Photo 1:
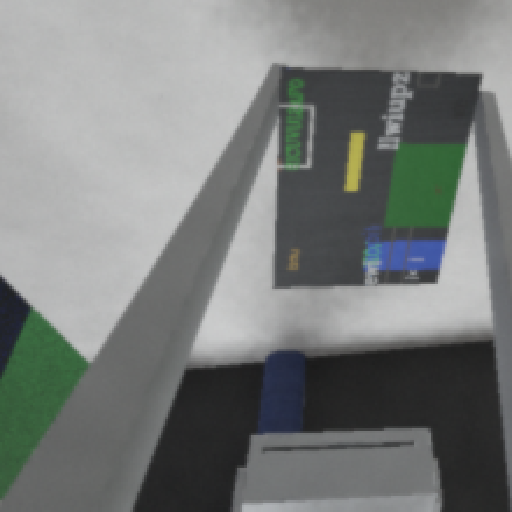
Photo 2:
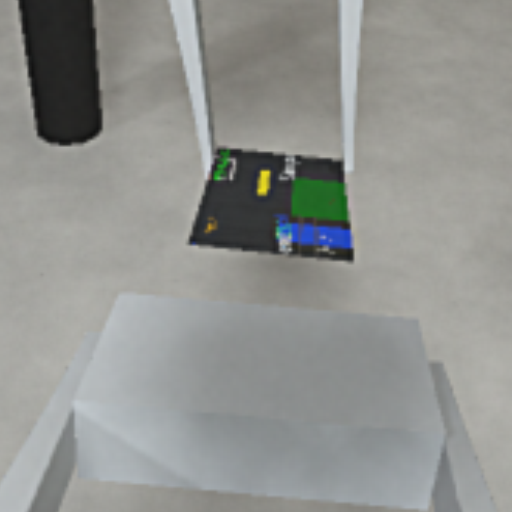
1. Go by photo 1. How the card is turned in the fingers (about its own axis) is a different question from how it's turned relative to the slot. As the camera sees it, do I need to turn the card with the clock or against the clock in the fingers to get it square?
with
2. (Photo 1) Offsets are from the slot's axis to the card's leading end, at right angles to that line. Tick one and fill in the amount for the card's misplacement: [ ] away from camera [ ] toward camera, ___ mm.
Away from camera, 12.3 mm
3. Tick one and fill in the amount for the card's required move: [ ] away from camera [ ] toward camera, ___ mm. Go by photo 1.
Toward camera, 12.3 mm
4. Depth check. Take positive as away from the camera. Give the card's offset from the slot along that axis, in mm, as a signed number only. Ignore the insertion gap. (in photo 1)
+12.3
